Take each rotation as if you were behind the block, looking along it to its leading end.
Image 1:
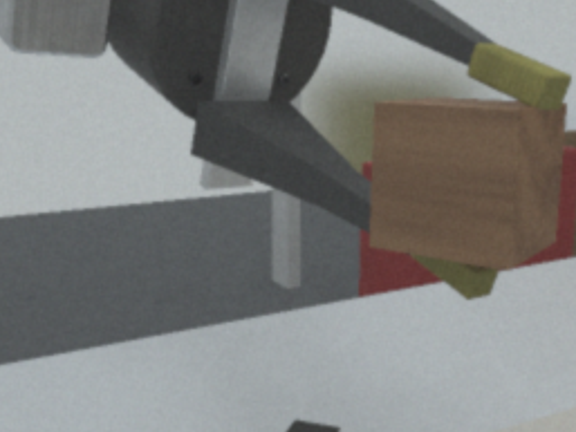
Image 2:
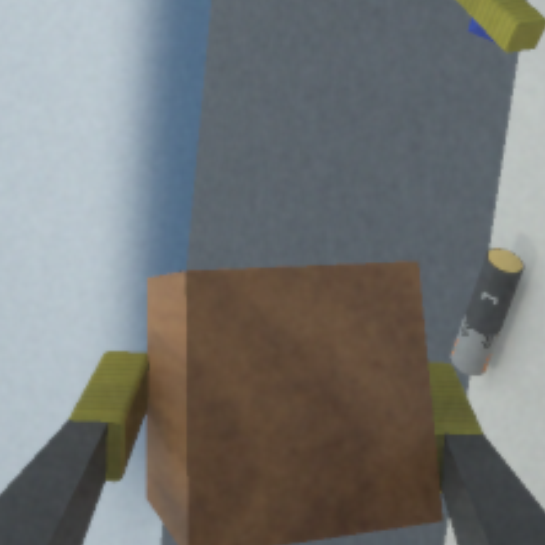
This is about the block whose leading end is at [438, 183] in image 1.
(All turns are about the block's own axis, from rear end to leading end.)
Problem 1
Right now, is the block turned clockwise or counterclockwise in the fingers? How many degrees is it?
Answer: clockwise, 17°
